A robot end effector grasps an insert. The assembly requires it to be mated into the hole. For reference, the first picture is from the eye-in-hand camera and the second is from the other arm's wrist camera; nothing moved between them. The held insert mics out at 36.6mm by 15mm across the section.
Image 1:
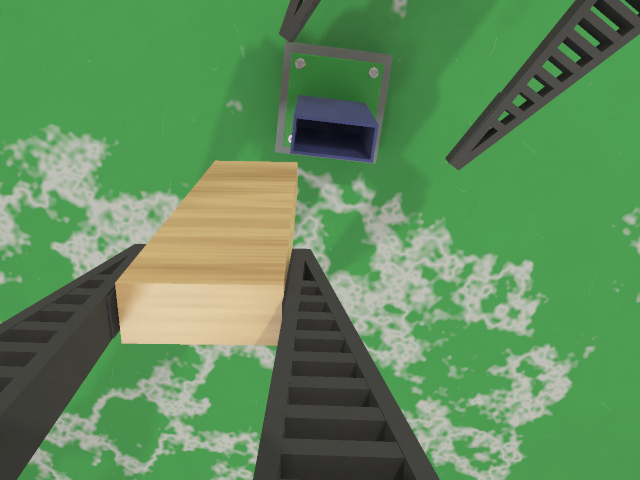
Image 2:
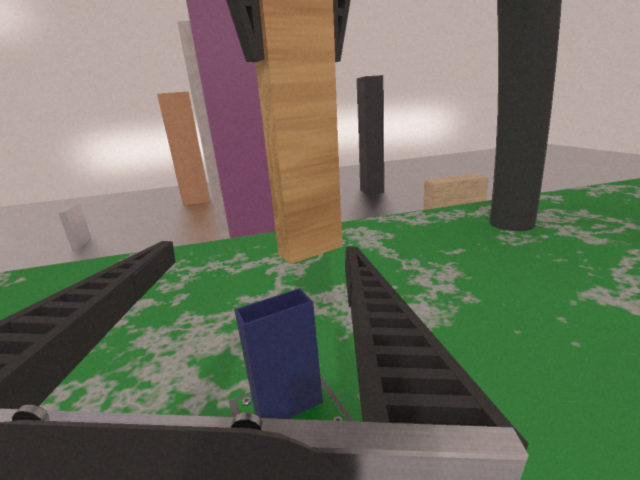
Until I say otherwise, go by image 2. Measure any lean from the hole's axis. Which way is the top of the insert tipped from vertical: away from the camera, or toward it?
toward

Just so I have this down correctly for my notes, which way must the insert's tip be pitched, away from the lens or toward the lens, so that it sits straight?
Toward

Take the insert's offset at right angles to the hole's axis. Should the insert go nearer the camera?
Yes

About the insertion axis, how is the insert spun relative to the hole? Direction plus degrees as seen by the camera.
CCW 5°

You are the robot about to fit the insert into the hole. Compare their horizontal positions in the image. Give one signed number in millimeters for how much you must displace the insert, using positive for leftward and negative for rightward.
+25.1 mm

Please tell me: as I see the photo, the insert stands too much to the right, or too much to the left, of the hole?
Too much to the right
